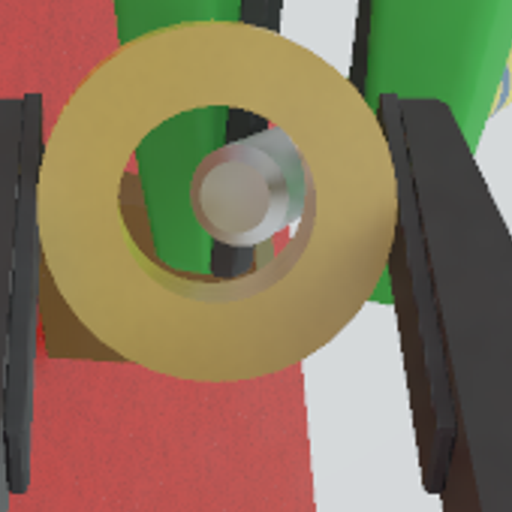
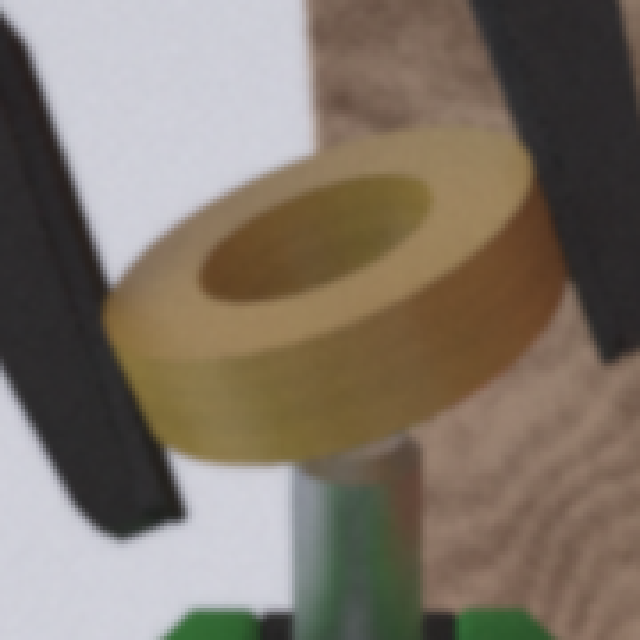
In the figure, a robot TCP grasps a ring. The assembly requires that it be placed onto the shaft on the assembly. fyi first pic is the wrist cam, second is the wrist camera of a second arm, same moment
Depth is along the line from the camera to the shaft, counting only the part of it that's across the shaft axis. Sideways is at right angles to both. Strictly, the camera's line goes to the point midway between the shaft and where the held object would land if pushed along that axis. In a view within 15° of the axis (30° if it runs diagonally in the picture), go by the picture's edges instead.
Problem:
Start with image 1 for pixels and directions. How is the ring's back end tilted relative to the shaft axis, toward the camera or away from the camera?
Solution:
toward
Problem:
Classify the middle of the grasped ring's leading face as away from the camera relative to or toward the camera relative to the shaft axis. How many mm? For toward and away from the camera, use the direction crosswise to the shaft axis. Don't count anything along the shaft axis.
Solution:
0.6 mm toward
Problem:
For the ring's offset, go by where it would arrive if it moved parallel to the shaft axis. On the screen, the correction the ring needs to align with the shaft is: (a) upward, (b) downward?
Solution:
(b) downward
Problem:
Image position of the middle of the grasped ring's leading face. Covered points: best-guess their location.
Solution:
(211, 190)
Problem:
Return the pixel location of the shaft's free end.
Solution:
(234, 197)
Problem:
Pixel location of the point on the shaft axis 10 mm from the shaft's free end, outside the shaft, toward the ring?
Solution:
(188, 220)
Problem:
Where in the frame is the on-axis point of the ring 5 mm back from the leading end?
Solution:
(216, 202)
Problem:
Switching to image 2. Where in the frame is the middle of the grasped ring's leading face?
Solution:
(357, 345)
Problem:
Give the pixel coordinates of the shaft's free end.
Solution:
(356, 435)
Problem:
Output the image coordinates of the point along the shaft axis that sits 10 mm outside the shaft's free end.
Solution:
(354, 242)
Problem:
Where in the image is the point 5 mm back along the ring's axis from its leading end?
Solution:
(320, 252)
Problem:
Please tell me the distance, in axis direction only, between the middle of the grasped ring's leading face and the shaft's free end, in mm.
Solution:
5.4
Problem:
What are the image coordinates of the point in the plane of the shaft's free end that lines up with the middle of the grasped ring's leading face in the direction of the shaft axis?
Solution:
(358, 447)
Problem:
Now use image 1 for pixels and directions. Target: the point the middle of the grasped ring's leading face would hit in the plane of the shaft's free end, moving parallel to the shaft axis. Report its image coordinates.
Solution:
(235, 179)
